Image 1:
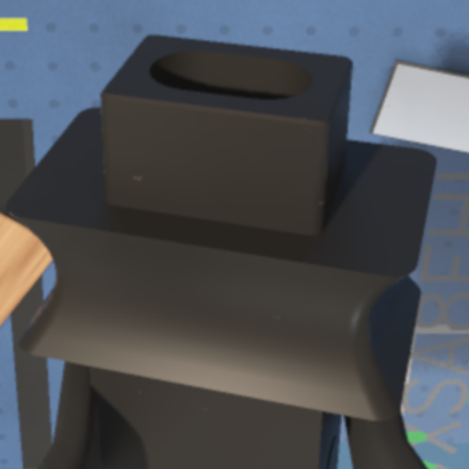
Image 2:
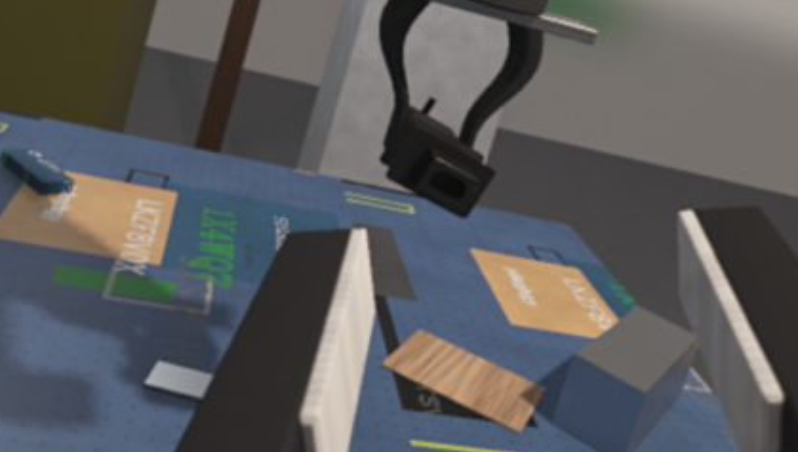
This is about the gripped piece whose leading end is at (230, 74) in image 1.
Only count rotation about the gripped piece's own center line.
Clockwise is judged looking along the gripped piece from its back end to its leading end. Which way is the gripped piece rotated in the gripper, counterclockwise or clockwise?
counterclockwise
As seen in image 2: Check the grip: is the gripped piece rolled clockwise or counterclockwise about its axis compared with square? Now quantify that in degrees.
clockwise, 16 degrees
